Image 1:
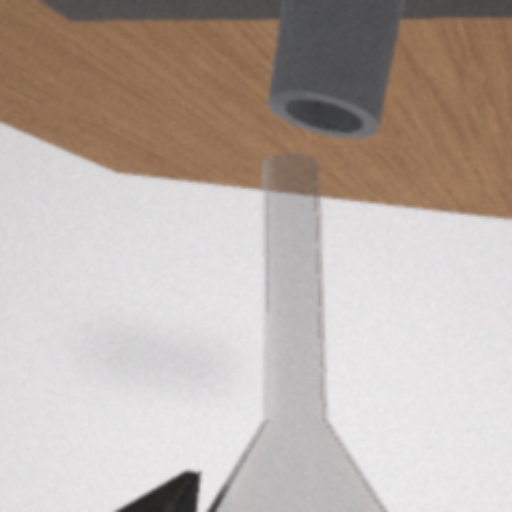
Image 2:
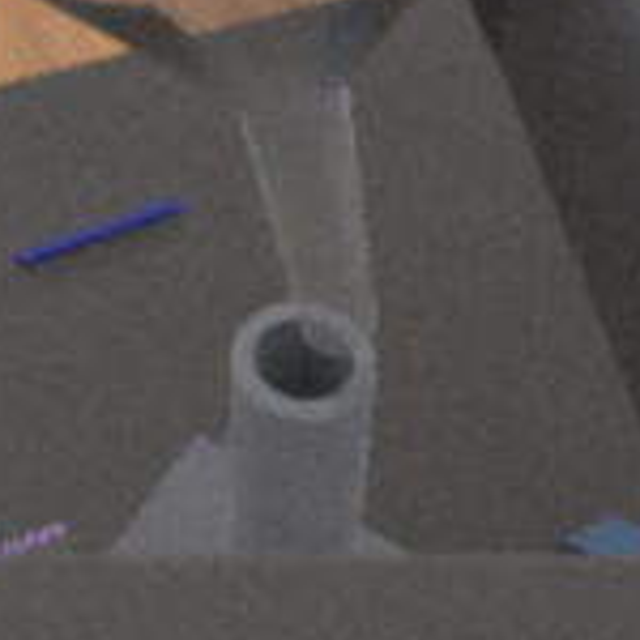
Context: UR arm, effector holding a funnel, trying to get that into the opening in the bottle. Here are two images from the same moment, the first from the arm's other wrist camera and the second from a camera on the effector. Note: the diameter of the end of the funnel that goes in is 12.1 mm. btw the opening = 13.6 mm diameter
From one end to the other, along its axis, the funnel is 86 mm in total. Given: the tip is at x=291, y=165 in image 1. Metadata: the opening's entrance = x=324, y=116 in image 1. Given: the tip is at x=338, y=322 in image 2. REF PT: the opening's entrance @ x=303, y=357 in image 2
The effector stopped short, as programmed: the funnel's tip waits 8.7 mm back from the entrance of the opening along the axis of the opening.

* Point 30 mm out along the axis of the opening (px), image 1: x=292, y=301
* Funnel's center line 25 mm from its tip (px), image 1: x=293, y=318
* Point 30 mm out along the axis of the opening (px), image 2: x=314, y=178
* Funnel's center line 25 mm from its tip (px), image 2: x=311, y=190
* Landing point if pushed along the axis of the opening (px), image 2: x=334, y=371
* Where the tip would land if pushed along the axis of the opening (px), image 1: x=300, y=106
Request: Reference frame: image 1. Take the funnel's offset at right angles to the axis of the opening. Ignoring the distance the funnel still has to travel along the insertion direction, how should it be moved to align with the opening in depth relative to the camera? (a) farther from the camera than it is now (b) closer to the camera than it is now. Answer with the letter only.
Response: a
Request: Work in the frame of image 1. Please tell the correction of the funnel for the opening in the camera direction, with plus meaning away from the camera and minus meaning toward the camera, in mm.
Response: +1.9 mm
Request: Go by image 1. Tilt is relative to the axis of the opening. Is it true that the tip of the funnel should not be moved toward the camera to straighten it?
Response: No
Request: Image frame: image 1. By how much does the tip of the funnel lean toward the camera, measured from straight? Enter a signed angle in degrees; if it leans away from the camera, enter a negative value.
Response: -9°
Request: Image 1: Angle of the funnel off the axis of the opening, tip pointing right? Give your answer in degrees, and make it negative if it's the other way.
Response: -11
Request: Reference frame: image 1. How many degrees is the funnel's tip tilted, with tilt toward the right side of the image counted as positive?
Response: -11°
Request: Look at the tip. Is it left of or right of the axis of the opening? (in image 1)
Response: Left
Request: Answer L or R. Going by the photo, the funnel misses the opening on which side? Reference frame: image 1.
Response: L
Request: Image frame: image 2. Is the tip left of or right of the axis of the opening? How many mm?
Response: Right, 4.3 mm
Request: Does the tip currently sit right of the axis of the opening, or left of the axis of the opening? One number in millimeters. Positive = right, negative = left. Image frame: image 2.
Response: 4.3
